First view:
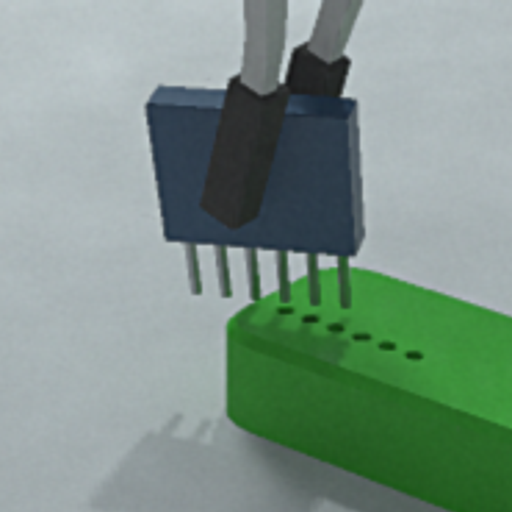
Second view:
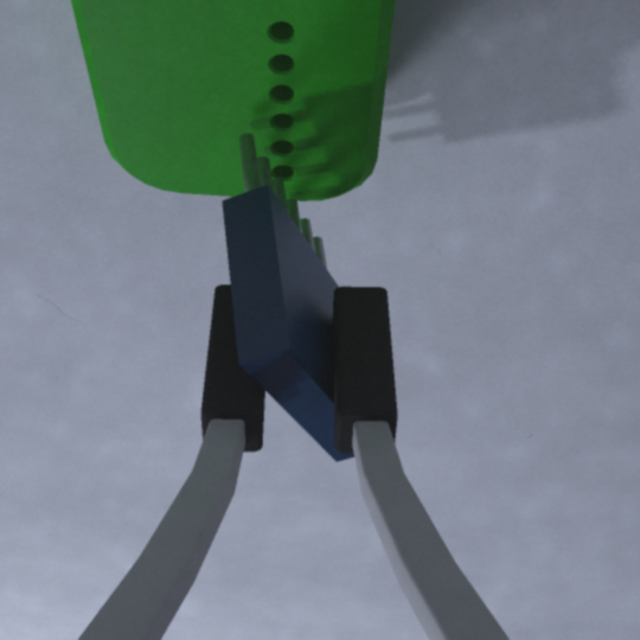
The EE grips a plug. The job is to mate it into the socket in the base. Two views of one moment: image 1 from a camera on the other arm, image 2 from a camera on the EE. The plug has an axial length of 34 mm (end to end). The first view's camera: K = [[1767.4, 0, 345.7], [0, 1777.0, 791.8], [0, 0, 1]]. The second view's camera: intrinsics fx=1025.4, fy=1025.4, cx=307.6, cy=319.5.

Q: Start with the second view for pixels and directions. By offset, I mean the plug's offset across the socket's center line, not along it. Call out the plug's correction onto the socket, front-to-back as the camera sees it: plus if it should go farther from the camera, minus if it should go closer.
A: -15.6 mm
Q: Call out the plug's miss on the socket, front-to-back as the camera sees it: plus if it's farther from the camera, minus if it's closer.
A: +15.6 mm
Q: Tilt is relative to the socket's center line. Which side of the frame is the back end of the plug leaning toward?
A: Right
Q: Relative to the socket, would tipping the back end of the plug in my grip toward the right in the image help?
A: No
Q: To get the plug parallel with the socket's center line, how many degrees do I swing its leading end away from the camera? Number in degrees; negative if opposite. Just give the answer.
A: -2
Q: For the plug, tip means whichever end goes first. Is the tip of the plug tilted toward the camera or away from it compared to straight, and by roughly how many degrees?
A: Away from the camera, 2°
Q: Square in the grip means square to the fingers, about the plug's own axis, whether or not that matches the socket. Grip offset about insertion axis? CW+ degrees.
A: -22°
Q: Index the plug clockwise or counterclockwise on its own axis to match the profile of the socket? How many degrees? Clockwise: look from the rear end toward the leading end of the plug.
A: Clockwise, 22 degrees
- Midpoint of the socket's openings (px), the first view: (348, 332)
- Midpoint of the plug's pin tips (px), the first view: (270, 298)
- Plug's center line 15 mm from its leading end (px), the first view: (262, 215)
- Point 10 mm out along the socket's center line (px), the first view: (351, 271)
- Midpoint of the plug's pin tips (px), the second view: (283, 193)
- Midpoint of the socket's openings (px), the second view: (282, 109)
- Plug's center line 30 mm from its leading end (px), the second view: (311, 384)
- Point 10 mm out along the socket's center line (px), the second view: (275, 171)
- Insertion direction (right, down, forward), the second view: [0.07, -0.86, 0.51]
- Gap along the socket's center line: 1.1 mm
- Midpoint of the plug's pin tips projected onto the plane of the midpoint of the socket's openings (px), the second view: (284, 187)
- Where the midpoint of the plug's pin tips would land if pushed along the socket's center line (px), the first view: (270, 305)
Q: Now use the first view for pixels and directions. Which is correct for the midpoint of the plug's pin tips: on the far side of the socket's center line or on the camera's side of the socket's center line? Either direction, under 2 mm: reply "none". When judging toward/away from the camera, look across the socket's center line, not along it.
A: Far side
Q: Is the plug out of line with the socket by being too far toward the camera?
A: No
